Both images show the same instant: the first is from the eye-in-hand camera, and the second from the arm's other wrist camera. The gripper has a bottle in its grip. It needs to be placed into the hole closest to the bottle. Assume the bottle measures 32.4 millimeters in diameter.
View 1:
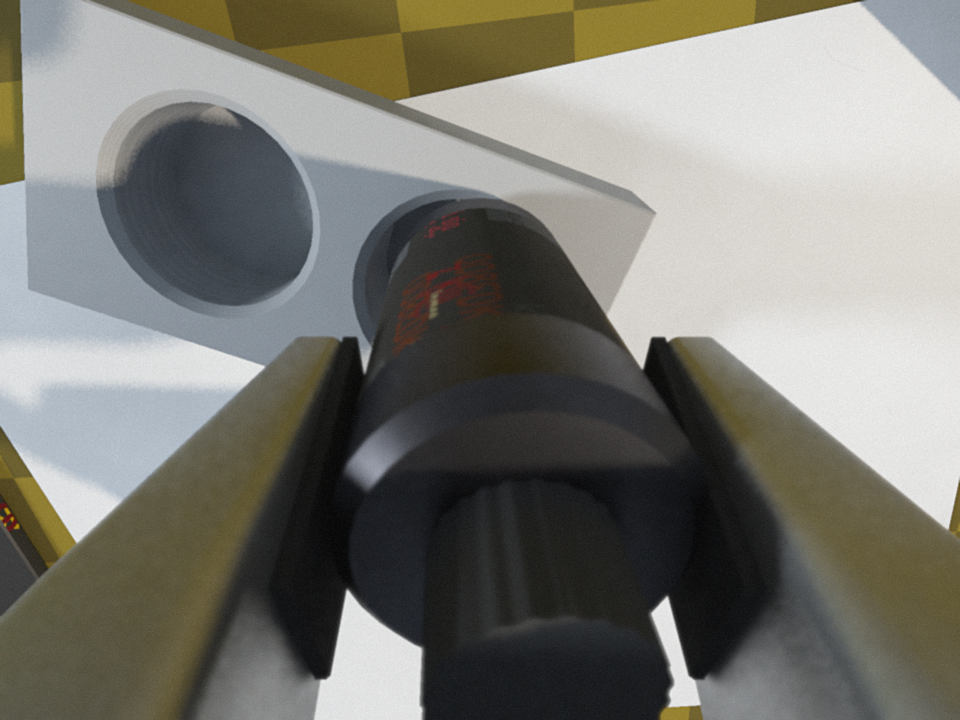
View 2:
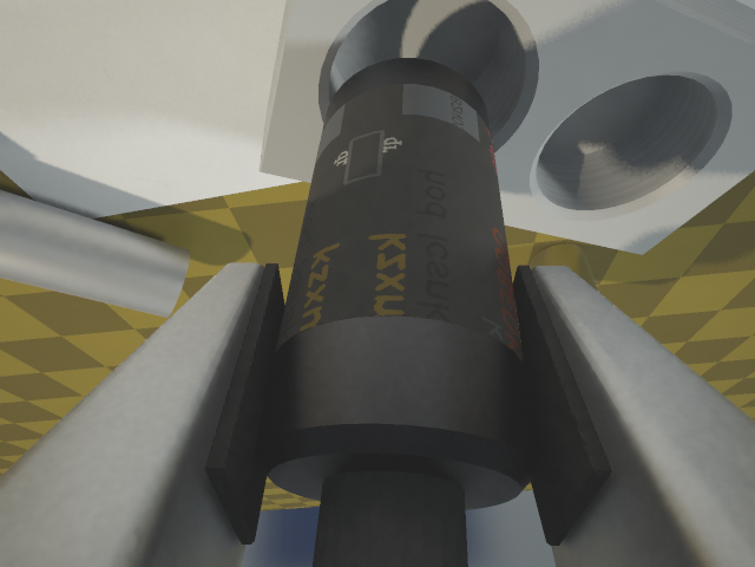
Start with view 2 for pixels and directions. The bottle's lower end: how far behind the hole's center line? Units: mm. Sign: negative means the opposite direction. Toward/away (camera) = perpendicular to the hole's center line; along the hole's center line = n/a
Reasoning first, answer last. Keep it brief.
View 2: leading end at [406, 132], hole at [427, 100]
View 1: leading end at [479, 283], hole at [458, 300]
Let g be the gap along the axis, d the offset away from view 2's camera, and s the offset to the right in view 2
s ≈ -5.2 mm
In view 2 it looks 4.8 mm out along the axis: 0.58 g + 0.82 d + 0.04 s = 4.8
In view 1 it looks -4.1 mm out along the axis: 0.35 g - 0.83 d + 0.44 s = -4.1
Solving: g = 3.5 mm, d = 3.6 mm
Answer: 3.6

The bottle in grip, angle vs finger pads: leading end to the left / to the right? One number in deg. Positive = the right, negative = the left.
3

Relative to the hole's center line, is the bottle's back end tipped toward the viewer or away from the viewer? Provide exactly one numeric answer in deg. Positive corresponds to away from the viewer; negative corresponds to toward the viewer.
-3

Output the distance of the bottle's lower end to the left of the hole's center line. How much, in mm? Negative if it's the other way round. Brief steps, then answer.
Leading end at [406, 132], hole at [427, 100]
Gap along the axis ≈ 3.5 mm
Pushed straight in, it lands at [404, 121]
Its miss has a component of 26.2 px to the left
Scale that way ≈ 5.05 px/mm
Offset = 26.2 / 5.05 = 5.2 mm
Answer: 5.2
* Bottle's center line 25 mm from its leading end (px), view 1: [488, 340]
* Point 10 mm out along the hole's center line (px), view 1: [453, 319]
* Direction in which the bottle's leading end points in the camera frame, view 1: [-0.06, -0.46, 0.89]
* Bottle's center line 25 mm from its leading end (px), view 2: [402, 224]
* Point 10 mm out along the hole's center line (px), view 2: [433, 132]
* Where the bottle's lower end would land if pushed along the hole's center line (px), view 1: [480, 277]

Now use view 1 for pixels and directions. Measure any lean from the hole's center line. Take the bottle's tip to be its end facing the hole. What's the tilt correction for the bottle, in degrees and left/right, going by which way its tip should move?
7° right

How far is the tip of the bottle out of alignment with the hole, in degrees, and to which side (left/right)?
7 degrees, left
